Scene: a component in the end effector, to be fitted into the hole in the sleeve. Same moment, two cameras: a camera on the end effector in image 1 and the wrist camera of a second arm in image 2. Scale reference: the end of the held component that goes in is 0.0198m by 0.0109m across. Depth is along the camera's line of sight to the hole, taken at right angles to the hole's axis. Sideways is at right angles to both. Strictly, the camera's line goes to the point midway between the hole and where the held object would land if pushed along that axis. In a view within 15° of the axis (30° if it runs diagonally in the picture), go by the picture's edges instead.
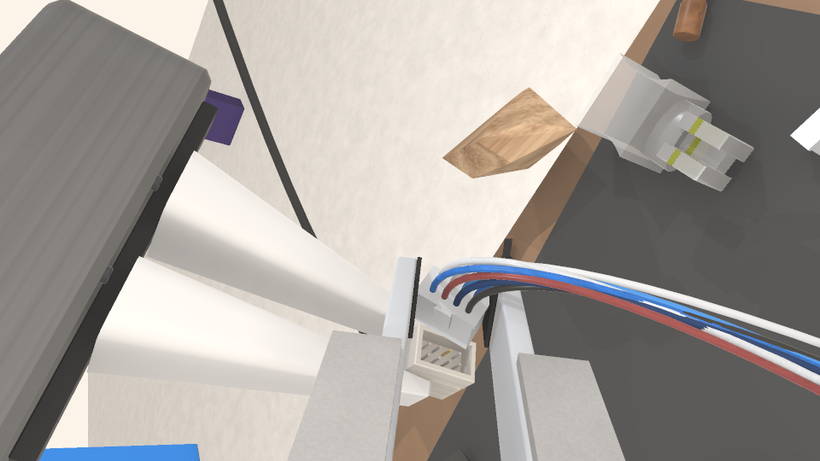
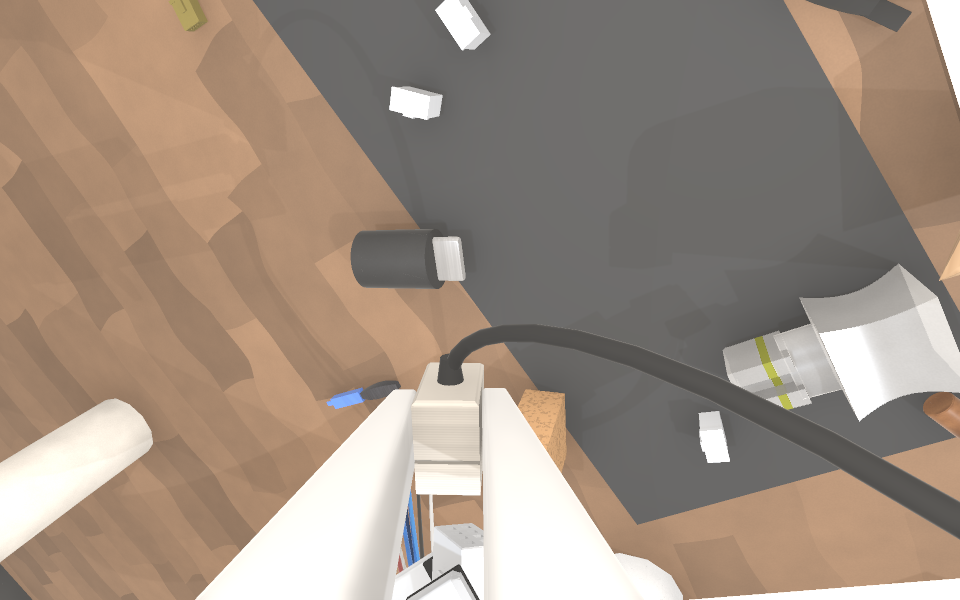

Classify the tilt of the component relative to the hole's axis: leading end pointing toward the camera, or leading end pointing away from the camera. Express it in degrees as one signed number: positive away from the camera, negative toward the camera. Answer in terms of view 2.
24.7

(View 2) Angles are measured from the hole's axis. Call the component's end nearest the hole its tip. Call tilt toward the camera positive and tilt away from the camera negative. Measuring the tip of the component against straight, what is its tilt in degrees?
-24.7°

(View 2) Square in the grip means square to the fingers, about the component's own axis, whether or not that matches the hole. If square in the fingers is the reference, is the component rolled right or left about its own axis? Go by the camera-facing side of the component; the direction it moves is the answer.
right

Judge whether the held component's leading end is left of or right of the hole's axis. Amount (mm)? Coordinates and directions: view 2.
3 mm right

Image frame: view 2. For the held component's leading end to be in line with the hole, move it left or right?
left

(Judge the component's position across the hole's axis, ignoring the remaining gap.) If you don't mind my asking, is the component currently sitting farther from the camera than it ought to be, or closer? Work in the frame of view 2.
closer

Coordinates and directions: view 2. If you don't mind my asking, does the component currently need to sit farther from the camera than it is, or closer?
farther

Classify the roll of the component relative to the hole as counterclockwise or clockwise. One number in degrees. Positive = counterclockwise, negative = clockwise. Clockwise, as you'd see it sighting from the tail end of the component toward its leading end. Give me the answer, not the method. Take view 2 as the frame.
-26.4
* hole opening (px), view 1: (447, 352)
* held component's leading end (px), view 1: (447, 321)
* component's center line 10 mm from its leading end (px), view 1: (450, 307)
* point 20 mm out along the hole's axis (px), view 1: (478, 332)
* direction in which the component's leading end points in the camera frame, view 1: [-0.05, 0.56, 0.83]
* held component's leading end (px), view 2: (467, 534)
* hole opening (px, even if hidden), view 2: (453, 466)
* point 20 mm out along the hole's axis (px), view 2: (455, 532)
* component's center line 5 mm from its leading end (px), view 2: (466, 556)
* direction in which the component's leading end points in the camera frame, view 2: [0.03, -0.99, 0.17]
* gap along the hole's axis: 14 mm
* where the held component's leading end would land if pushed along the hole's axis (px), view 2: (466, 486)
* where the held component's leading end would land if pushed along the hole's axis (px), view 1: (427, 335)

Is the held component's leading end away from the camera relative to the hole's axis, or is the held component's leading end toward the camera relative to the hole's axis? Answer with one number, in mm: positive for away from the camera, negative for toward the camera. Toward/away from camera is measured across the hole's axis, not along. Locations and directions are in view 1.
-3

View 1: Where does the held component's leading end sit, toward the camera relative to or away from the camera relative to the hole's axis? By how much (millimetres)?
3 mm toward
